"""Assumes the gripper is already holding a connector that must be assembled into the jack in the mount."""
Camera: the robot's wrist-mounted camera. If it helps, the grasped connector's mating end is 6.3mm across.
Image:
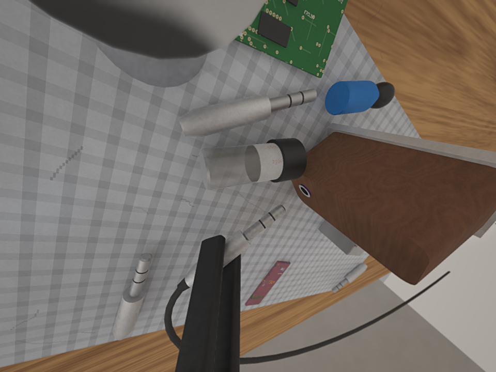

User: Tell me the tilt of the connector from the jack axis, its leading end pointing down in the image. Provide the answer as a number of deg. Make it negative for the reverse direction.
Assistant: 0

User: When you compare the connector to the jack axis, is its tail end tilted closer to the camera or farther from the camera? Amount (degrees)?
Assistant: 4 degrees closer
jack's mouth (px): (304,191)
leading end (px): (283,207)
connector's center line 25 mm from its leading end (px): (251,232)
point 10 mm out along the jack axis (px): (292,200)
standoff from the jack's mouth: 17.1 mm
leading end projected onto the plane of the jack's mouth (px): (304,191)
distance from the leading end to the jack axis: 0.0 mm
